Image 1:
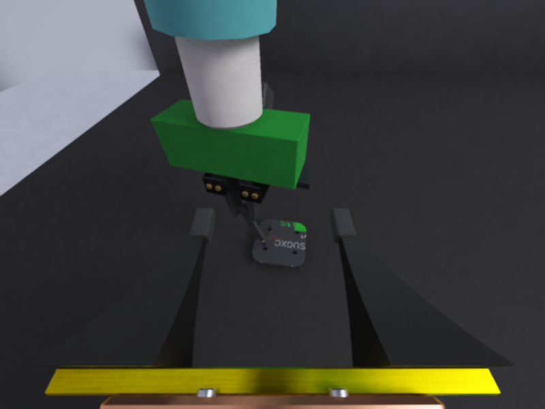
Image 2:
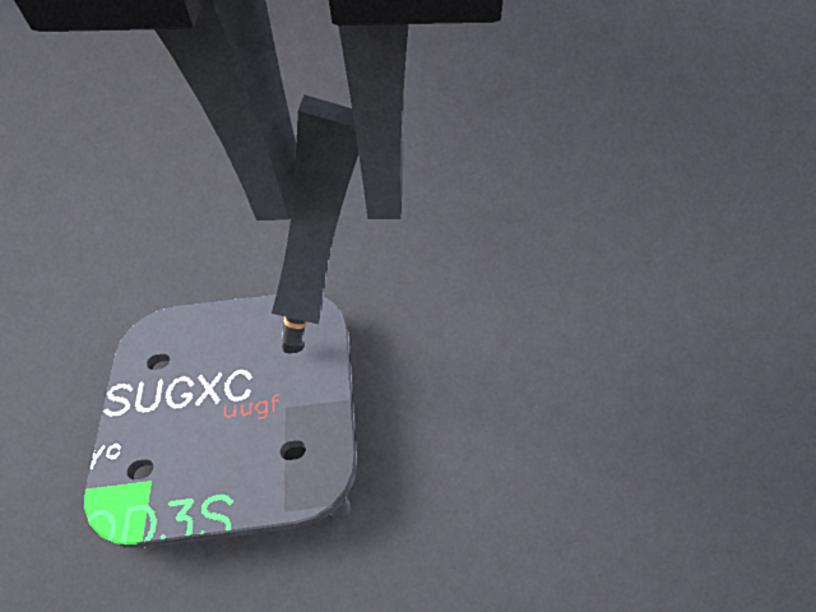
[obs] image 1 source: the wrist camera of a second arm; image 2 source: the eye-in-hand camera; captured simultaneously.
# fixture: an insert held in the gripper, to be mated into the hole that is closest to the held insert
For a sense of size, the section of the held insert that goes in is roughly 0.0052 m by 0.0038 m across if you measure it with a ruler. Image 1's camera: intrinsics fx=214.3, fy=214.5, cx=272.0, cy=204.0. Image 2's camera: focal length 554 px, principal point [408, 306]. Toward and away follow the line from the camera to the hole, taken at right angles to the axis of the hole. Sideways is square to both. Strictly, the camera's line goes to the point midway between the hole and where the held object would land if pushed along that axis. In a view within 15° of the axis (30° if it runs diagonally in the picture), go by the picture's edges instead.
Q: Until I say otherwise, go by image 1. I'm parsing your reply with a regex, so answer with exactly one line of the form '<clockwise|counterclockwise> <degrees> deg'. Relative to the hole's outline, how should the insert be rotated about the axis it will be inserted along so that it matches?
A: counterclockwise 12.1 deg
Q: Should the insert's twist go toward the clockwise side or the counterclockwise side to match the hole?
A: counterclockwise
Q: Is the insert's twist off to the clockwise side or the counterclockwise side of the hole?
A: clockwise
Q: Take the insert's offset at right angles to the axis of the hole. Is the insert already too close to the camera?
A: No
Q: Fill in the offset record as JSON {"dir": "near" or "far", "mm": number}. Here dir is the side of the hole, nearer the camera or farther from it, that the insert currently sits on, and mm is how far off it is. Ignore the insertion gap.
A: {"dir": "far", "mm": 1.6}
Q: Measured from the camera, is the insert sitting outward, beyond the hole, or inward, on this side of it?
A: Outward
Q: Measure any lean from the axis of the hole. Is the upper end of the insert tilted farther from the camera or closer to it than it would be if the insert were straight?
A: farther
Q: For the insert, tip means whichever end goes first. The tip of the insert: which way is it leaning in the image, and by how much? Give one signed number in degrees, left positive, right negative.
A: -16.7°
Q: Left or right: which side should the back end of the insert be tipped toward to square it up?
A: Right
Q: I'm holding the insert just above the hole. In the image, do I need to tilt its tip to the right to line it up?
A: No
